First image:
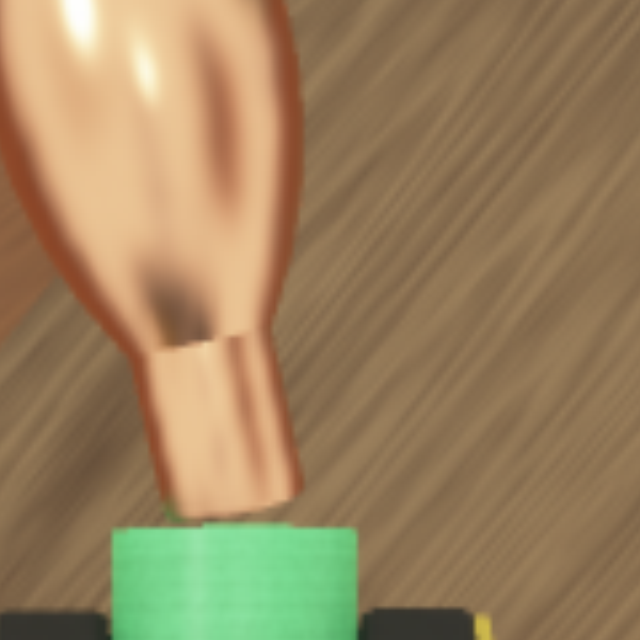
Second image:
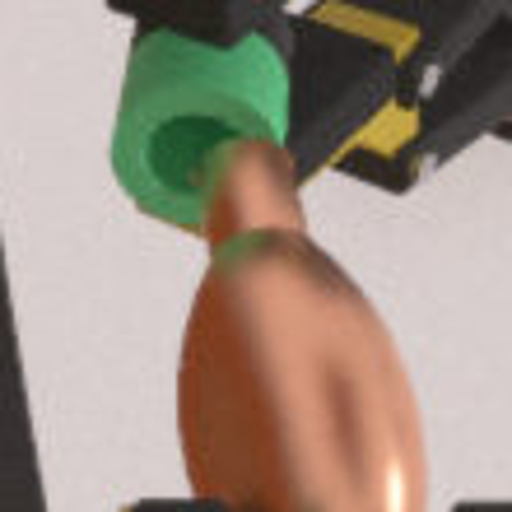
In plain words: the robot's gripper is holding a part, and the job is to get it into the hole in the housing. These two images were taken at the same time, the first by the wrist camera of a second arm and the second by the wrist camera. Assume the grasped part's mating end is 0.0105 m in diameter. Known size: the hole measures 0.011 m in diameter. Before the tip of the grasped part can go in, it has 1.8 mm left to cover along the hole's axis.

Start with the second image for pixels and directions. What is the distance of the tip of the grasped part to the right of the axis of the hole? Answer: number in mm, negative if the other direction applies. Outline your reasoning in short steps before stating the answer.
Leading end at [242, 168], hole at [196, 158]
Gap along the axis ≈ 1.8 mm
Pushed straight in, it lands at [243, 157]
Its miss has a component of 46.6 px right
Scale that way ≈ 9.41 px/mm
Offset = 46.6 / 9.41 = 5.0 mm
Answer: 5.0
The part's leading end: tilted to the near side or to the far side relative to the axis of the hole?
Near side
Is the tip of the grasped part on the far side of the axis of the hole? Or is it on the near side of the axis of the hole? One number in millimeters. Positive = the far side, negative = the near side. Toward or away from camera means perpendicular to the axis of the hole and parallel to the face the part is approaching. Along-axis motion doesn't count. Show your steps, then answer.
The second image: leading end at [242, 168], hole at [196, 158]
The first image: leading end at [235, 503], hole at [234, 531]
Let g be the gap along the axis, d the offset away from the second image's camera, and s the offset to the right in the second image
s ≈ 5.0 mm
In the second image it looks 0.4 mm out along the axis: 0.62 g + 0.78 d - 0.02 s = 0.4
In the first image it looks 2.0 mm out along the axis: 1.0 g - 0.01 d + 0.04 s = 2.0
Solving: g = 1.8 mm, d = -0.8 mm
Answer: -0.8
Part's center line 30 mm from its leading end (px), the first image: [145, 98]
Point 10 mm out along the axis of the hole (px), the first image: [233, 399]
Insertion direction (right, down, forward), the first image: [0.00, 1.00, -0.07]
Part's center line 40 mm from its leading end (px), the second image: [315, 500]
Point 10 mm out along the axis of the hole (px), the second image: [188, 219]
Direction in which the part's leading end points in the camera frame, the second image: [-0.20, -0.83, 0.52]
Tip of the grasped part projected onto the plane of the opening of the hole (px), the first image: [235, 528]
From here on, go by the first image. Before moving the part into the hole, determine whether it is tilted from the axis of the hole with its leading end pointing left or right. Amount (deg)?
Right, 12°
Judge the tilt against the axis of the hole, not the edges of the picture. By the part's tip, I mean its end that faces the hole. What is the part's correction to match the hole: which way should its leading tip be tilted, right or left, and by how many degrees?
Left, 12 degrees
